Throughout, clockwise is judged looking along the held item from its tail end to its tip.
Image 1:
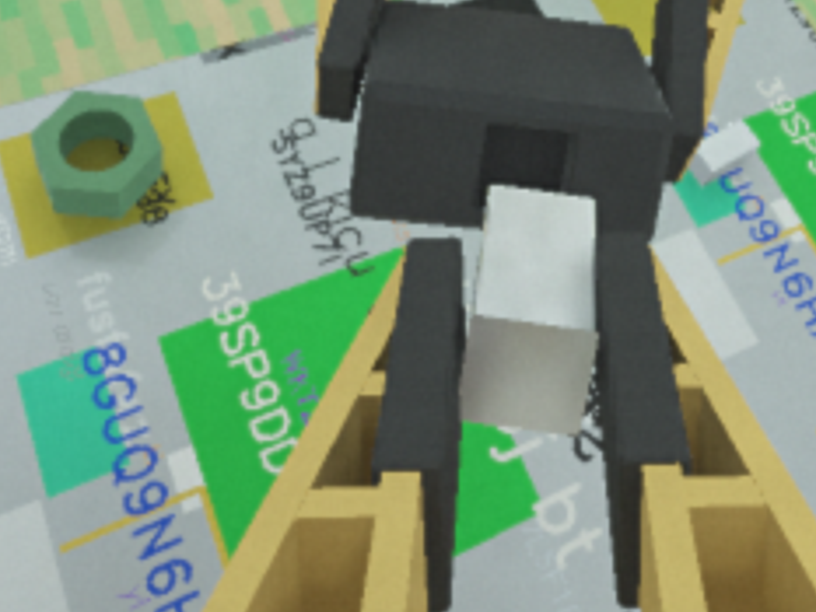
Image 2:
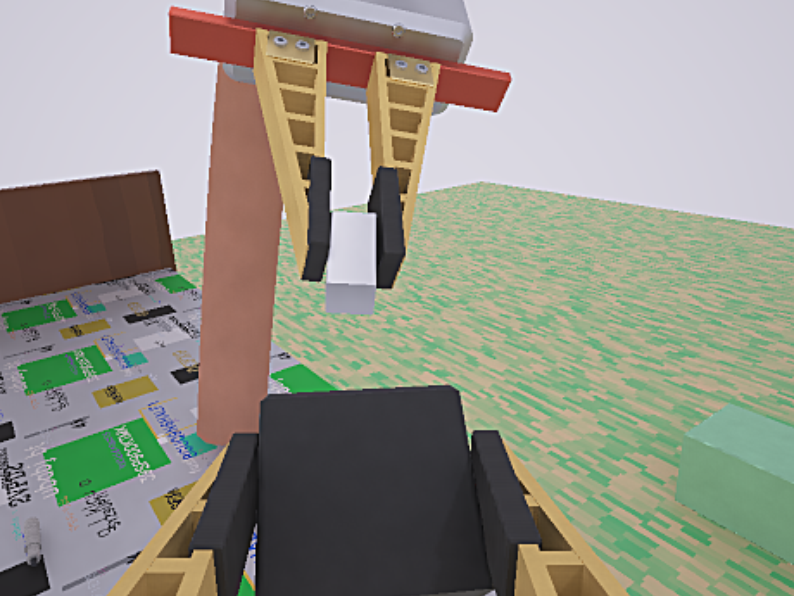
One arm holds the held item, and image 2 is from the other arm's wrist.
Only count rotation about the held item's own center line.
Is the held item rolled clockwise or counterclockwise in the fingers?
Clockwise
